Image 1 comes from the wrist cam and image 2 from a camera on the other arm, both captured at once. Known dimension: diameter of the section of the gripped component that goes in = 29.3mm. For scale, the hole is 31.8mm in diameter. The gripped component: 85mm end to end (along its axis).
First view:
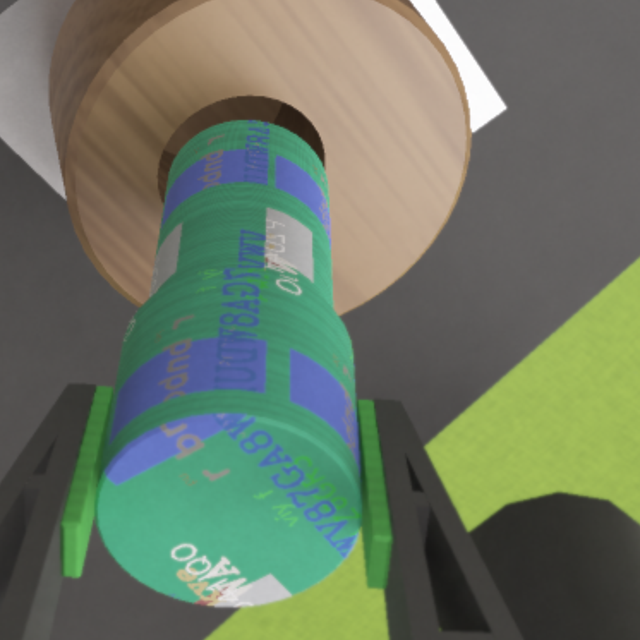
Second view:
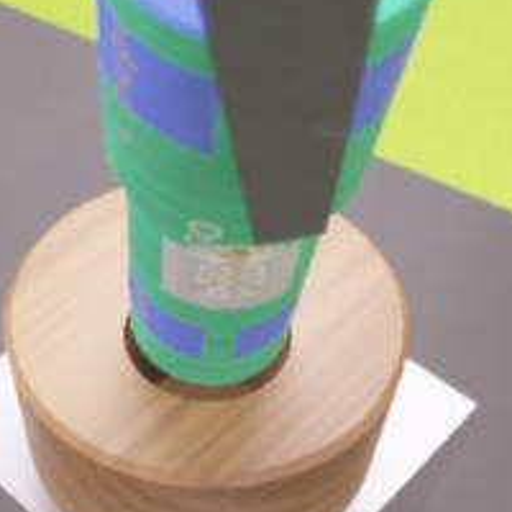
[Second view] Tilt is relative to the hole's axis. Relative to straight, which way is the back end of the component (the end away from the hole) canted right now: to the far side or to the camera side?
Camera side

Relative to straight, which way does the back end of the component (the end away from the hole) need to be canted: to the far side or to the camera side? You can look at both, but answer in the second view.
Far side

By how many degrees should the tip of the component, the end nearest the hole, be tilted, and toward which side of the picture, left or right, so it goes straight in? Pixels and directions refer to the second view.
3° to the right

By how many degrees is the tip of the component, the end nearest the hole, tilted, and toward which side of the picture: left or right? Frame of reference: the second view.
3° to the left
